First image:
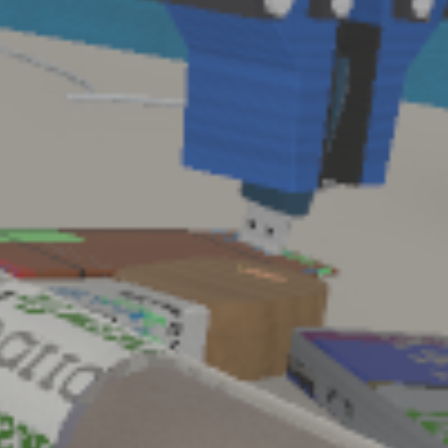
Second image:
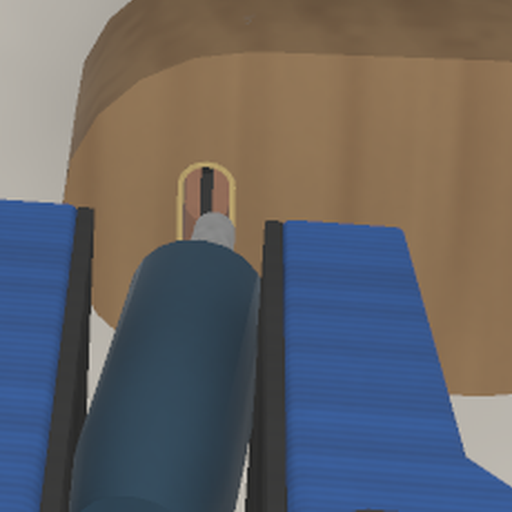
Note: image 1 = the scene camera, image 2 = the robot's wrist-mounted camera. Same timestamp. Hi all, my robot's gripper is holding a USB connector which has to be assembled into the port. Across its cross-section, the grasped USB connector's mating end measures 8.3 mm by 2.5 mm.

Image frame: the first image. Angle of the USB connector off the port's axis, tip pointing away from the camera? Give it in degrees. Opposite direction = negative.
-1
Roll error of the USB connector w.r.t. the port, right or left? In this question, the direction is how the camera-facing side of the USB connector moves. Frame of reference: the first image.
Left
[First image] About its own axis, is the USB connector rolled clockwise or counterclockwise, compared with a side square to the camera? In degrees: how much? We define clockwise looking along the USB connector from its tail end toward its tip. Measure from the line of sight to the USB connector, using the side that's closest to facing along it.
Can't tell exactly from this view: somewhere between 50° clockwise and 10° clockwise. I'd look again from closer, or from another side.
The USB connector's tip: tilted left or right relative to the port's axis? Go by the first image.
Left
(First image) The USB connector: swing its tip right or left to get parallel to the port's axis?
Right
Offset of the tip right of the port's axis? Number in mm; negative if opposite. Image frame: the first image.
-0.8
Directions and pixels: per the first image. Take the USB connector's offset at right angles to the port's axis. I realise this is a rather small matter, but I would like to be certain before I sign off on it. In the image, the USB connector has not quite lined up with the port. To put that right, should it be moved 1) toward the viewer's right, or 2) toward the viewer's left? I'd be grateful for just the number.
1
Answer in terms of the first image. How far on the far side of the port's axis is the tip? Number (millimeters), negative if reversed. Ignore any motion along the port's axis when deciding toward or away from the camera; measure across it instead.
-0.1
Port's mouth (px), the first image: [260, 273]
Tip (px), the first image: [259, 248]
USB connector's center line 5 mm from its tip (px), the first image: [268, 218]
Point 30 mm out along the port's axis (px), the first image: [286, 85]
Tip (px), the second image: [212, 271]
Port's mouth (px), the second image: [205, 225]
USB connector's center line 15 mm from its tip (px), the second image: [179, 397]
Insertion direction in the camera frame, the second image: [0.08, -0.35, 0.93]
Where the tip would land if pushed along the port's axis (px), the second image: [213, 233]
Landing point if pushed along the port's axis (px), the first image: [255, 273]
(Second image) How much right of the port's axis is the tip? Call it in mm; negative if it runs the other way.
0.5
